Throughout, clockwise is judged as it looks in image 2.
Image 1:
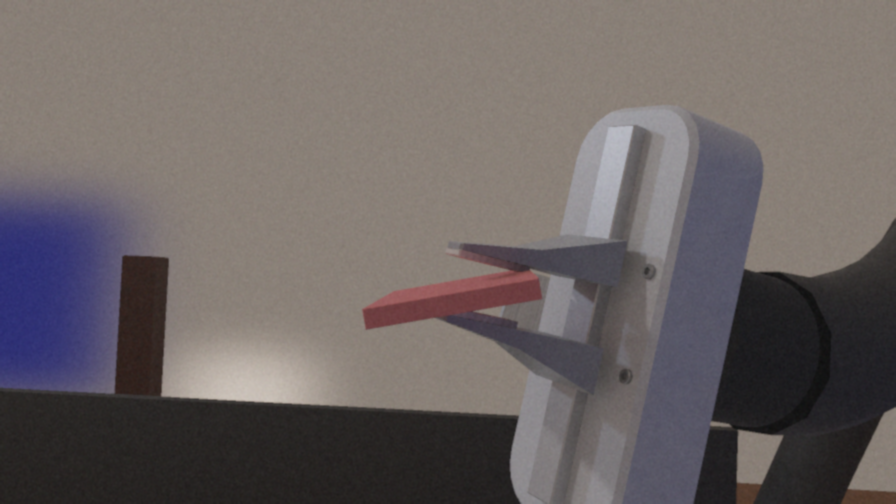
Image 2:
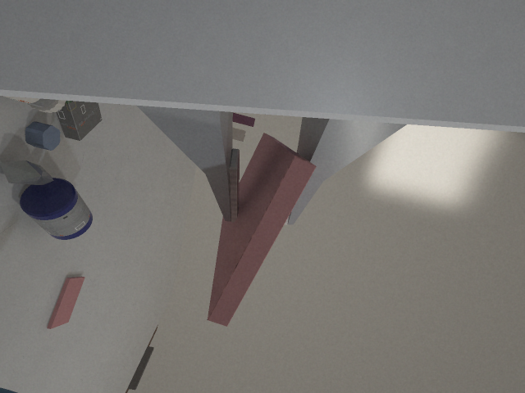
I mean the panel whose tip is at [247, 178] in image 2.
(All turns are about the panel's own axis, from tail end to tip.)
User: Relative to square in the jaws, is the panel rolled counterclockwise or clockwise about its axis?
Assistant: clockwise
